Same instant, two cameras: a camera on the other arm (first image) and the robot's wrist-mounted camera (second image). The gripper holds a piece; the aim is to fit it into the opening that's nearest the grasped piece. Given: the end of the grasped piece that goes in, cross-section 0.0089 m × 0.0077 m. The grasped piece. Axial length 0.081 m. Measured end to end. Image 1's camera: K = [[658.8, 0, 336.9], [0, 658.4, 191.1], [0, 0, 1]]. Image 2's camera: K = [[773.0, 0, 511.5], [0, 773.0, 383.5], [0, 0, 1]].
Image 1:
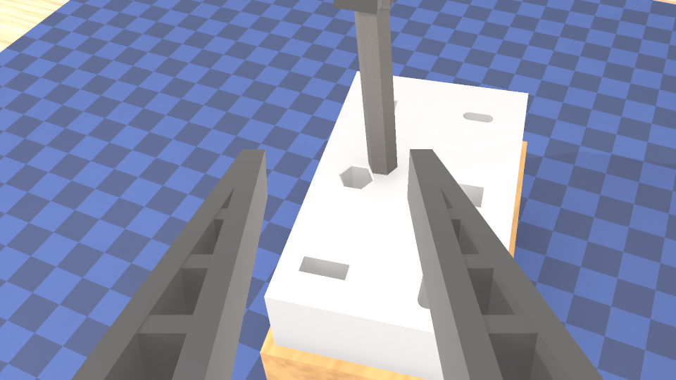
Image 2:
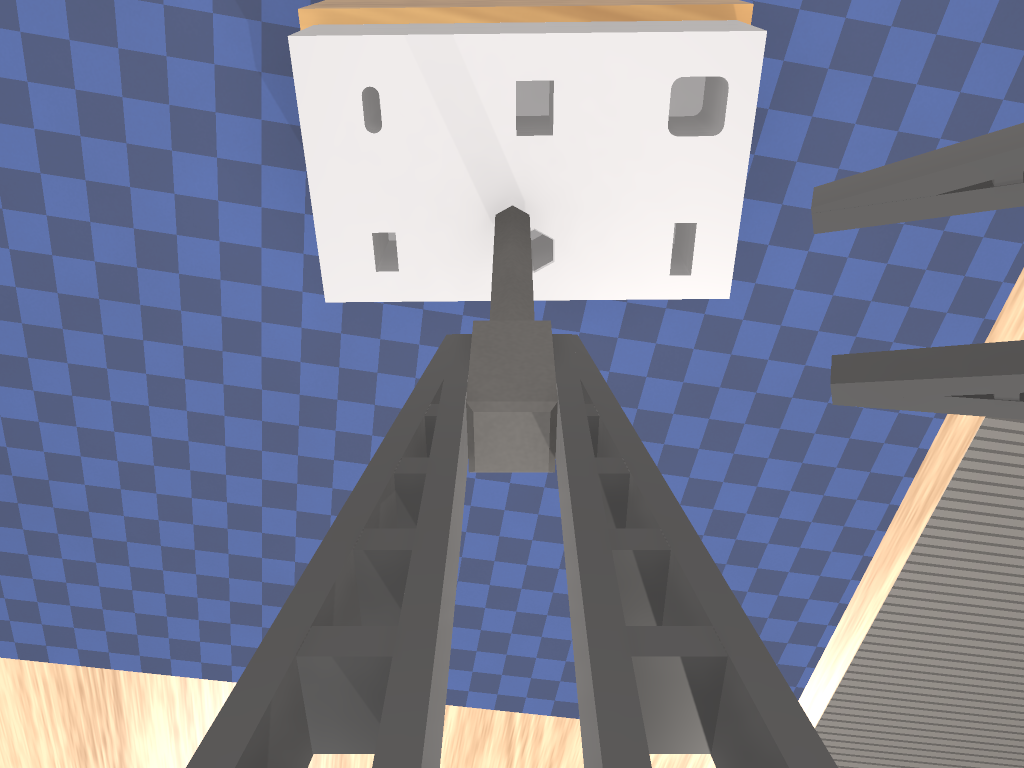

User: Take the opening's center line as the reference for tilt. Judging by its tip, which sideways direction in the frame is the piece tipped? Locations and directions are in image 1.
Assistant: Right

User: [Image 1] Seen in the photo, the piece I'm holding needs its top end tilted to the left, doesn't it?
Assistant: No

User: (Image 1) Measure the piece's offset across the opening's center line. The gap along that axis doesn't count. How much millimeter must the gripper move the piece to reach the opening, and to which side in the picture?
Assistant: 7.9 mm to the left

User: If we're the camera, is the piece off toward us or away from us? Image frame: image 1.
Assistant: away from us
